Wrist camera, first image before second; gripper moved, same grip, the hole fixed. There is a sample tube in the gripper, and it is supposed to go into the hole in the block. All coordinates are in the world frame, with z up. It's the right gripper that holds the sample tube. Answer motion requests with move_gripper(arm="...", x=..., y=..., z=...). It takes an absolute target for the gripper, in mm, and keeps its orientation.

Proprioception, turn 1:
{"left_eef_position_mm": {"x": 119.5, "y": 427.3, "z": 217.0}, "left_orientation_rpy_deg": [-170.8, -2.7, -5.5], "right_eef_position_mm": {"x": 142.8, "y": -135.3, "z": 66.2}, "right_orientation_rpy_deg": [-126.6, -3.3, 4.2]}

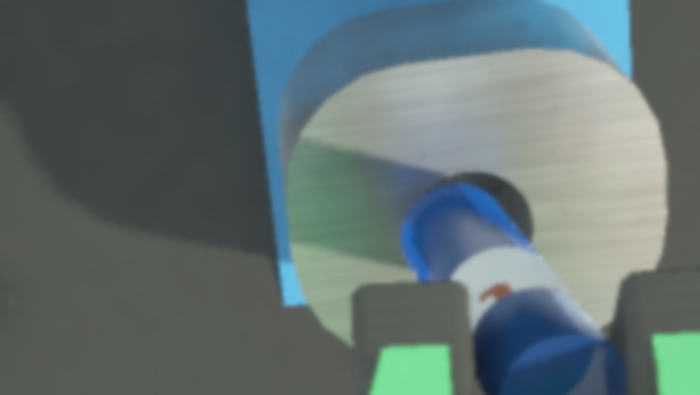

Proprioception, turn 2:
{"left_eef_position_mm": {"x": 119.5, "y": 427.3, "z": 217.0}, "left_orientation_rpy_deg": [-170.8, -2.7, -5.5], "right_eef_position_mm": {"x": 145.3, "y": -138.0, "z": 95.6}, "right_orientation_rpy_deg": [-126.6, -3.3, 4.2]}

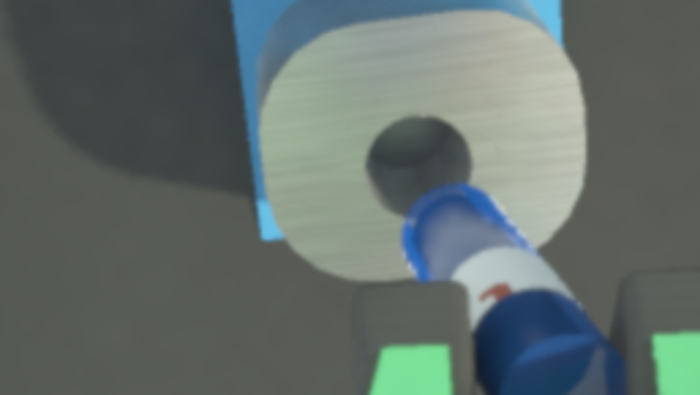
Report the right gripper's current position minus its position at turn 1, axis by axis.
{"x": 2.5, "y": -2.7, "z": 29.4}
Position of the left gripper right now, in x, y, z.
{"x": 119.5, "y": 427.3, "z": 217.0}
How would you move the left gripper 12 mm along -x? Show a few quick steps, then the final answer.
Now at {"x": 119.5, "y": 427.3, "z": 217.0}
Move by {"x": -12.0, "y": 0.0, "z": 0.0}
x: 119.5 - 12.0 = 107.5
y: 427.3 + 0.0 = 427.3
z: 217.0 + 0.0 = 217.0
Answer: move_gripper(arm="left", x=107.5, y=427.3, z=217.0)
